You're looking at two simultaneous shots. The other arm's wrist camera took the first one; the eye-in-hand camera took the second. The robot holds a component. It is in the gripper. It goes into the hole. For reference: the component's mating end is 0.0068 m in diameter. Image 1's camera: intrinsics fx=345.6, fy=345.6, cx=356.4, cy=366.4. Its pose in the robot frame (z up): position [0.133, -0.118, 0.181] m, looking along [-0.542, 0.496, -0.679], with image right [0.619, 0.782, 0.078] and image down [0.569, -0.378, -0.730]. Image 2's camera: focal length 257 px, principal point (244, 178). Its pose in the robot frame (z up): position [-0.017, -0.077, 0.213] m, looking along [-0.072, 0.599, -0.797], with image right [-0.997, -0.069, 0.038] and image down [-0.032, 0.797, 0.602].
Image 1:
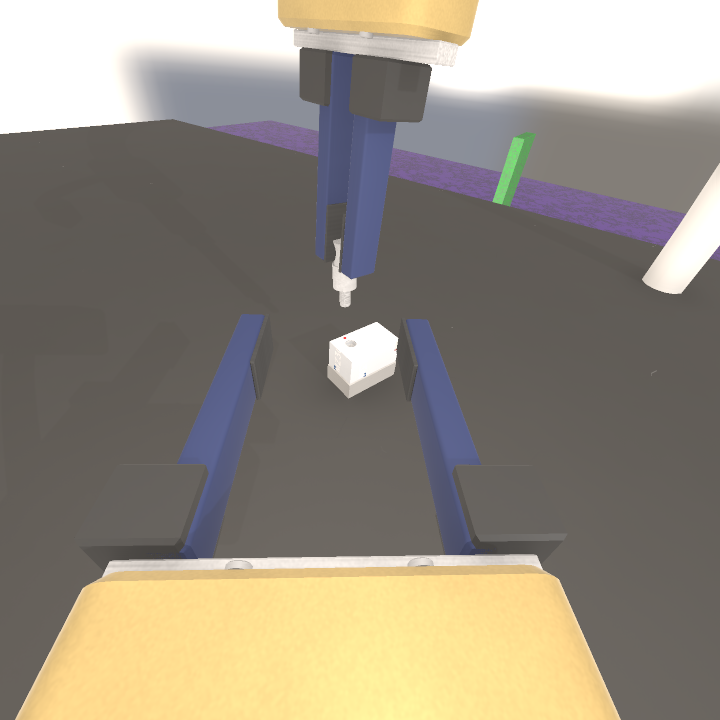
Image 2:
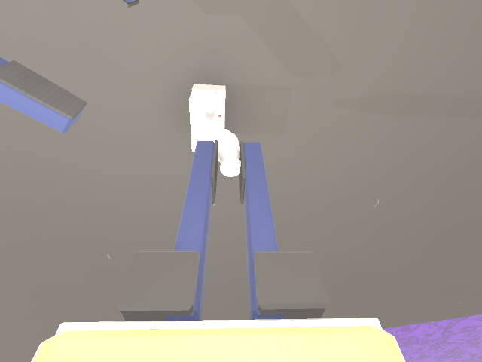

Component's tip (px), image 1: (345, 305)
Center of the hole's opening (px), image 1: (350, 343)
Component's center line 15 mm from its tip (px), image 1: (344, 283)
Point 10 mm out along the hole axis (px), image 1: (351, 331)
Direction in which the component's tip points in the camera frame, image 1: [0.00, 0.79, 0.62]
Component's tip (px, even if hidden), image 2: (224, 133)
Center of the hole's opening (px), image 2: (210, 115)
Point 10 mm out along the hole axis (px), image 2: (209, 120)
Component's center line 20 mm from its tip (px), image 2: (227, 148)
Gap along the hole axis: 23.6 mm
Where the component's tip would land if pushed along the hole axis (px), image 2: (225, 118)
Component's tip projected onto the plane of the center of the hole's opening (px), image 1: (343, 334)

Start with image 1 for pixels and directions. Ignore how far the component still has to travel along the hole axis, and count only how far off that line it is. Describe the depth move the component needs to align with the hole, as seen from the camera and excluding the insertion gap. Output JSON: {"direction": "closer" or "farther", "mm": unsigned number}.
{"direction": "closer", "mm": 9.7}

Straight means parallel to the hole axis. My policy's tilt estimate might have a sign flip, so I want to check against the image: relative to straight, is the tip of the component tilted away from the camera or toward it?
The tip is tilted toward the camera.

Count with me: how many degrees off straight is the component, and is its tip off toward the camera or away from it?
4.7 degrees, toward the camera.

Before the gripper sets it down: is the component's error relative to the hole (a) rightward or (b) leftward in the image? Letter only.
b

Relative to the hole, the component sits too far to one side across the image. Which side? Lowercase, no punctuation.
left

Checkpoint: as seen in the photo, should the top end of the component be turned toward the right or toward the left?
right

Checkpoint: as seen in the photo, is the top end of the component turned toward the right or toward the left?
left
